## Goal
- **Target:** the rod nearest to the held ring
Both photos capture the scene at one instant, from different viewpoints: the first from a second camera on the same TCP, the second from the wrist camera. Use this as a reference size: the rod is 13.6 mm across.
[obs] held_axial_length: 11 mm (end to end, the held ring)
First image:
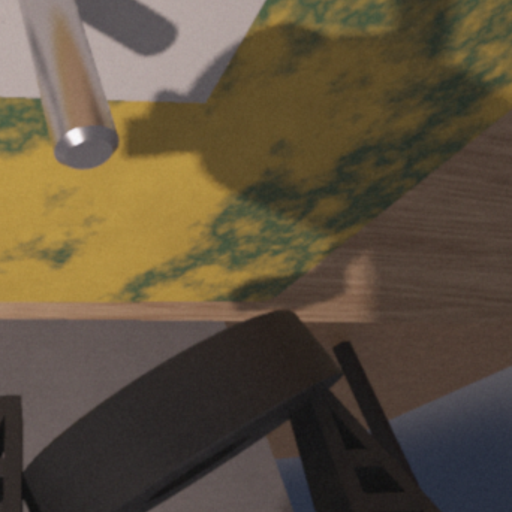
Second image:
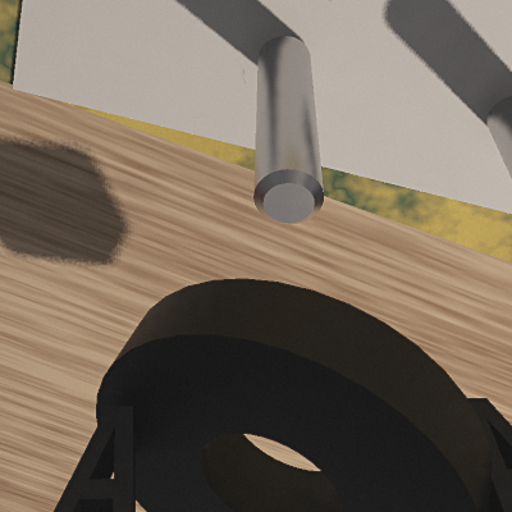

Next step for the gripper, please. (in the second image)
Tilt the held ring's tail end 18° right and 3° away from the camera, pivoting on its leading end. Then guide it straight on.
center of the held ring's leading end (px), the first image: (159, 403)
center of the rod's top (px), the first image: (88, 154)
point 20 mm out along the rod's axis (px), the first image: (111, 238)
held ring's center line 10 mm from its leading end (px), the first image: (197, 464)
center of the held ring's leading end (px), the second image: (292, 422)
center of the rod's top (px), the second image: (288, 203)
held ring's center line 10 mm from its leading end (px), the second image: (270, 482)
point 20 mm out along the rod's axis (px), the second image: (291, 274)
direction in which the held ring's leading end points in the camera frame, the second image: [0.43, -0.49, 0.75]
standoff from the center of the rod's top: 50 mm
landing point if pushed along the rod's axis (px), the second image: (286, 200)
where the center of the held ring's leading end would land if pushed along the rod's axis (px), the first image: (91, 156)
